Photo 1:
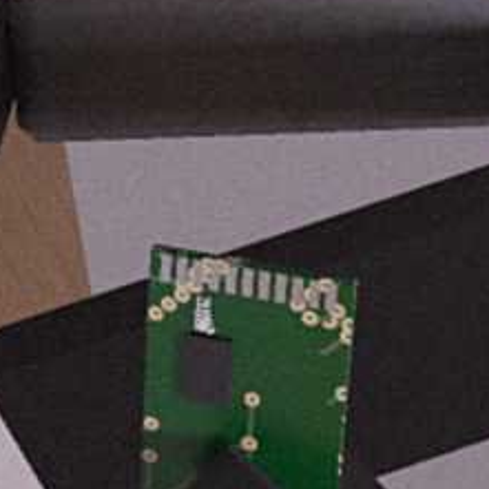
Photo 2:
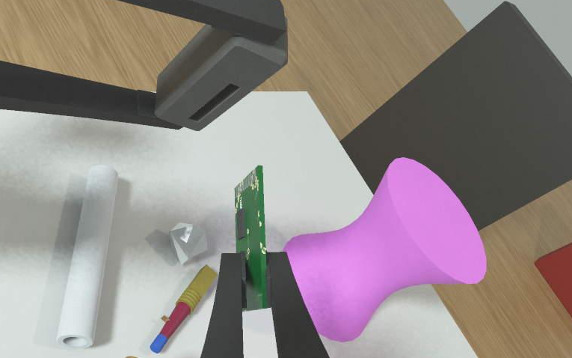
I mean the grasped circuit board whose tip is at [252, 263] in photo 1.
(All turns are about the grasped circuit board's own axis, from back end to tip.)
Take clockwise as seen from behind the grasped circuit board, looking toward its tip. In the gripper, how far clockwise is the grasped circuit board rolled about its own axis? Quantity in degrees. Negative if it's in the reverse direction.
+17.0
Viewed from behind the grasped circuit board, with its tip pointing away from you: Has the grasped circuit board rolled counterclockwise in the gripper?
No
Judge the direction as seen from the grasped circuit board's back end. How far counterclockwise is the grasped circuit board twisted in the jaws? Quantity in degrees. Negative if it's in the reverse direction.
-17.0
